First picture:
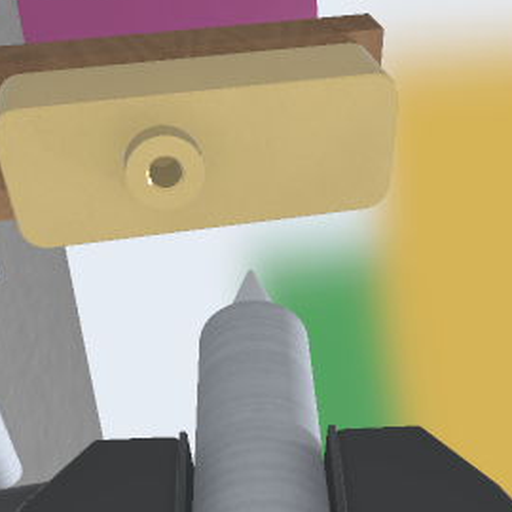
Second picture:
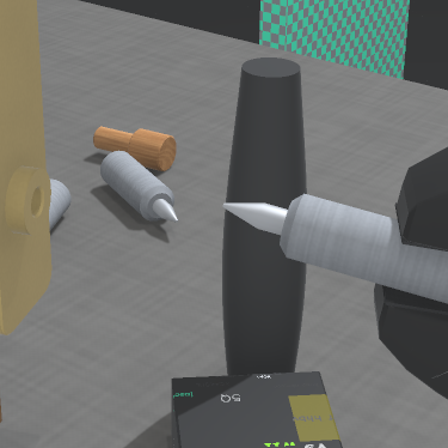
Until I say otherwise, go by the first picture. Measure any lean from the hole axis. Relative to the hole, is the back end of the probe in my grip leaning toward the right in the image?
No

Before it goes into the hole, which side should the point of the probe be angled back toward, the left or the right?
It should be angled back toward the left.

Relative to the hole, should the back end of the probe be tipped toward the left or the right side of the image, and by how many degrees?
Toward the right side, 9 degrees

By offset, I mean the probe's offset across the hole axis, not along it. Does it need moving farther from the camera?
Yes.

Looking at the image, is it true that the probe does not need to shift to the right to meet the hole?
Yes

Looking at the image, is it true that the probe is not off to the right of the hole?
No

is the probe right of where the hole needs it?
yes
